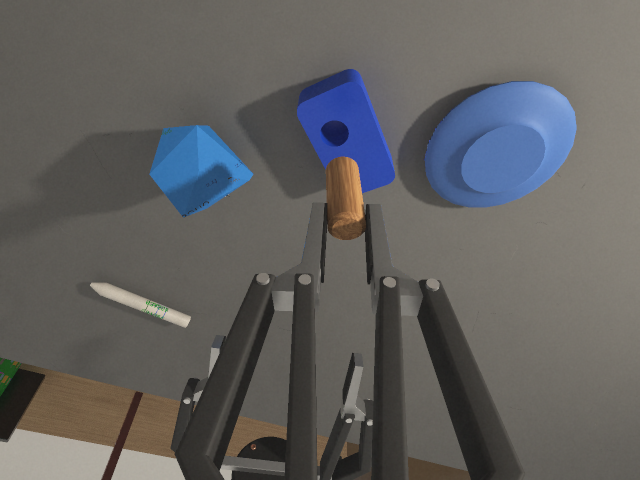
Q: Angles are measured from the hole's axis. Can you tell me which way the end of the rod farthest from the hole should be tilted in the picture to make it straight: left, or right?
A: Left
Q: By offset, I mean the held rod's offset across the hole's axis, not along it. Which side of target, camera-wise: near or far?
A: Near.
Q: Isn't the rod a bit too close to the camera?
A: Yes
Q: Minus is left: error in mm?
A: 4.1 mm
